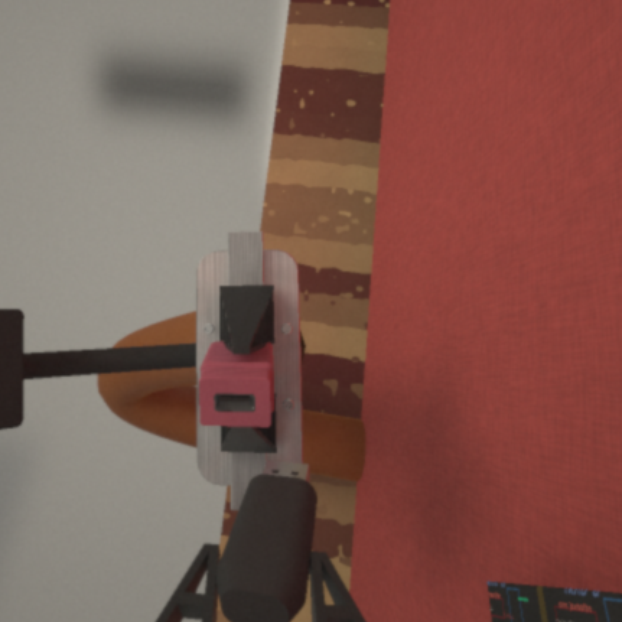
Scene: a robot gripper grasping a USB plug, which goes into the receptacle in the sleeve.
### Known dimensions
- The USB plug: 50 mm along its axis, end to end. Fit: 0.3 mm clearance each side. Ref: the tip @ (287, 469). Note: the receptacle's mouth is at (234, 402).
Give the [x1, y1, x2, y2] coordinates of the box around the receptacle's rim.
[215, 394, 253, 410]
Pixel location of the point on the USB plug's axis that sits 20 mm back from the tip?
(277, 512)
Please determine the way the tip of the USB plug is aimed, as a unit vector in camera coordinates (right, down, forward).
[0.28, -0.09, 0.96]
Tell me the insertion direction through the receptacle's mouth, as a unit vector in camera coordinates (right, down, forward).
[0.11, -0.08, 0.99]
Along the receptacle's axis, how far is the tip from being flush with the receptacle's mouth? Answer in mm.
23.2 mm
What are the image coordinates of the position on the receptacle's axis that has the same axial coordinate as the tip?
(229, 433)
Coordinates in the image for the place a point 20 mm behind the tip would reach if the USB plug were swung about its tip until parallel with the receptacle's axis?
(291, 512)
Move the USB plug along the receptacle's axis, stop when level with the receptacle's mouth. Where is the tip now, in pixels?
(284, 433)
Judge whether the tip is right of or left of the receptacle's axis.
Right
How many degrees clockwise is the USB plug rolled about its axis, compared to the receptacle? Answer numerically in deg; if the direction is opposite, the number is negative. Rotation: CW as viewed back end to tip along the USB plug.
-1.2
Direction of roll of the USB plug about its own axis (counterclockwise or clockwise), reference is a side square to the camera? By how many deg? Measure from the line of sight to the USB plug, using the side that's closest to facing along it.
14.6° counterclockwise
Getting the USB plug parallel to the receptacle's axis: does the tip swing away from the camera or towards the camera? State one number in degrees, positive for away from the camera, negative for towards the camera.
1.2
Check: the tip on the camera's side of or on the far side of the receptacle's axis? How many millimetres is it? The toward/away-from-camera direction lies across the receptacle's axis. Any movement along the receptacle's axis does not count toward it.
9.2 mm to the far side
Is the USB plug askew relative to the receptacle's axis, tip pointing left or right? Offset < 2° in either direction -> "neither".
Right
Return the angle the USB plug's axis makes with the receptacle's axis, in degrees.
9.7
